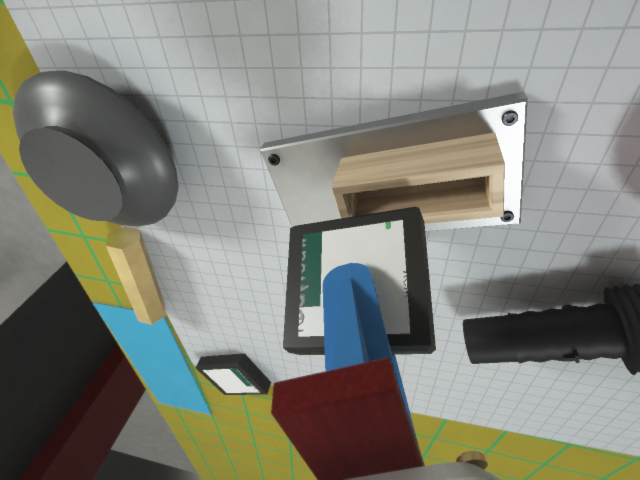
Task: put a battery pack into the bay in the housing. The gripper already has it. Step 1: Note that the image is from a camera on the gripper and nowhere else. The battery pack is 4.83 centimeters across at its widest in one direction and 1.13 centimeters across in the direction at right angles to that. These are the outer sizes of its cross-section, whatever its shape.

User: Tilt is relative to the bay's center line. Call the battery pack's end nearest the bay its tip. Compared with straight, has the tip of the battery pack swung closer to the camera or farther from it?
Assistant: closer
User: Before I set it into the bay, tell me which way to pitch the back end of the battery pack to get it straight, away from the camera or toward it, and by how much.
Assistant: Toward the camera by 27°
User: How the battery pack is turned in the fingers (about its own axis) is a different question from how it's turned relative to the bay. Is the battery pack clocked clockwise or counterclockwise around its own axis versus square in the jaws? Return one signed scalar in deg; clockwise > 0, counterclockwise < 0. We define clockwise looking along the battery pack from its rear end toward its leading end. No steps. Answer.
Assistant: -1
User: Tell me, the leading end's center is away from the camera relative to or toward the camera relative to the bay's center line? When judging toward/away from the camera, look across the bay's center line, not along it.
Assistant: Away
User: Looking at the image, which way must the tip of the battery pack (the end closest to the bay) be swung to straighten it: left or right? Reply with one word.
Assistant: right
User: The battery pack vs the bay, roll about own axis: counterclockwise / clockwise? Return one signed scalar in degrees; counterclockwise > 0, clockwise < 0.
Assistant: +3
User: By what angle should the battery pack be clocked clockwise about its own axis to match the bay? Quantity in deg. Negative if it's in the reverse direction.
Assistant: +3
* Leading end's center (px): (354, 221)
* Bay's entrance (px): (414, 201)
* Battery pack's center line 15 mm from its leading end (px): (355, 259)
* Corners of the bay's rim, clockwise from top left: (345, 195), (489, 177), (489, 208), (352, 221)
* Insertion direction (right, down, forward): [0.22, -0.65, 0.73]
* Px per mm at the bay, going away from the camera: 2.3
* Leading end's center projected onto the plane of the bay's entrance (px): (357, 209)
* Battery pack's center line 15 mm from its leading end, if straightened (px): (348, 247)
